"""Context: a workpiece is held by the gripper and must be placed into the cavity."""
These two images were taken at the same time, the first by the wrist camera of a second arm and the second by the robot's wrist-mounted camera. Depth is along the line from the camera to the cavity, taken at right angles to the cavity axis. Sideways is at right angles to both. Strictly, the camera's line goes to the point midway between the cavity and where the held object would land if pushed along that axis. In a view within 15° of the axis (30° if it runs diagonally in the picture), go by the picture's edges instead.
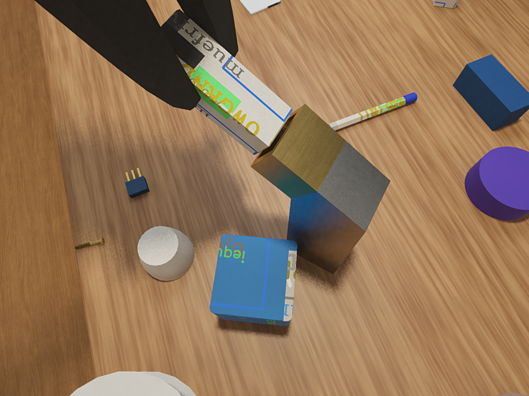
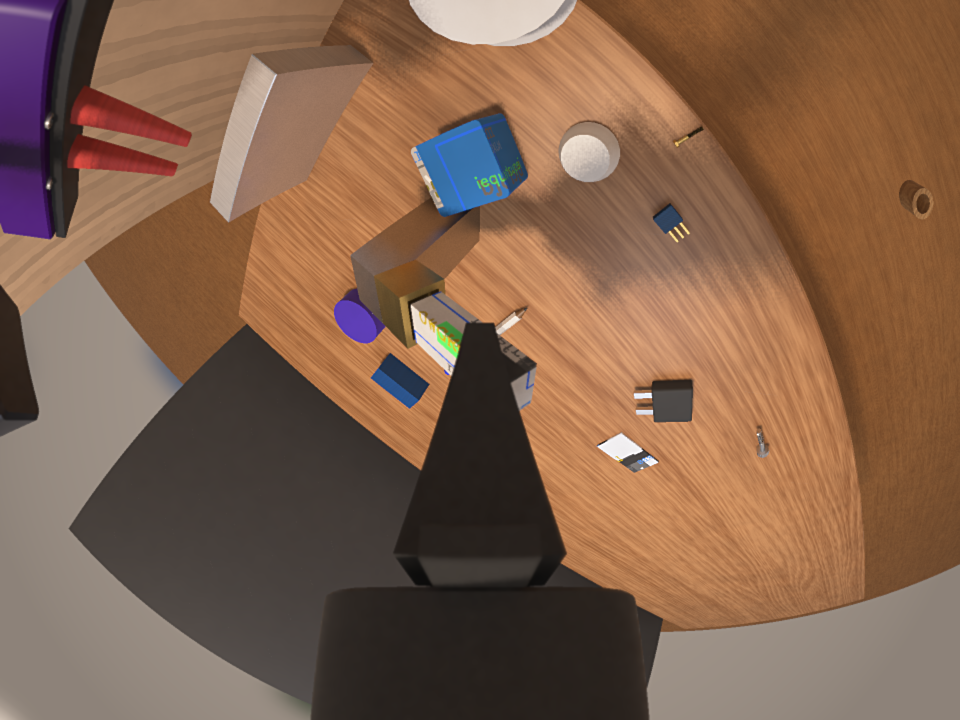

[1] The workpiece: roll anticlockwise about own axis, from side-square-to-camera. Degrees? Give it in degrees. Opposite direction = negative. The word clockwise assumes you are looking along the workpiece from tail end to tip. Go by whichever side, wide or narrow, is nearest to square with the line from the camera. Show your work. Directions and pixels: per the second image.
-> Across its tip, its midline runs from [414, 322] to [440, 310]
Square to the camera, that would run from [417, 328] to [437, 304]
So it's rolled about 34° clockwise
Final answer: -34

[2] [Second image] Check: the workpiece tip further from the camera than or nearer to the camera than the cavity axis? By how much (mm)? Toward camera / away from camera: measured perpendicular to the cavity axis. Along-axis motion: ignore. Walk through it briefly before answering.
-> The second image: tip at [427, 316], cavity at [425, 314]
The first image: tip at [274, 133], cavity at [276, 136]
Let g be the gap along the axis, d the offset away from the second image's camera, and s the offset downward in the second image
s ≈ 0.1 mm
In the second image it looks 1.2 mm out along the axis: 0.71 g + 0.71 d = 1.2
In the first image it looks 1.7 mm out along the axis: 0.98 g + 0.16 d - 0.08 s = 1.7
Solving: g = 1.8 mm, d = -0.1 mm
Final answer: 0.1 mm nearer

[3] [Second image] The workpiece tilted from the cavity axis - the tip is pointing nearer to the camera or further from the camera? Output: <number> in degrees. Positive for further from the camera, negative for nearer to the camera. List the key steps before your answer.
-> If it were straight, the workpiece would be seen about 45° from end-on
It's seen about 45° from end-on
Its tail end leans 45 - 45 = 0°
Final answer: 0

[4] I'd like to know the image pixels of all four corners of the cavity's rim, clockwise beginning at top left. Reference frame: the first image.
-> [280, 124], [297, 112], [272, 150], [256, 159]

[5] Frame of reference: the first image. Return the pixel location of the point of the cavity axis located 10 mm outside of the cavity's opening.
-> [261, 123]

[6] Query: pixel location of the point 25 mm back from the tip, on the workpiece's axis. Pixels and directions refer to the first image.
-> [233, 99]

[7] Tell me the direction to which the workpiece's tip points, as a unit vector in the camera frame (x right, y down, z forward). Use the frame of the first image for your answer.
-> [0.76, 0.59, 0.26]

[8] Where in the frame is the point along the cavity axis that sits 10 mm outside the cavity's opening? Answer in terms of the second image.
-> [436, 324]

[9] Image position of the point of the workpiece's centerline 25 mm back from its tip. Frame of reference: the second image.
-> [456, 341]

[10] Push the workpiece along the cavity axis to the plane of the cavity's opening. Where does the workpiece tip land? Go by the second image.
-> [425, 314]

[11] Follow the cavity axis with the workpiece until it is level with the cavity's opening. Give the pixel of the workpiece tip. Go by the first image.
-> [276, 136]
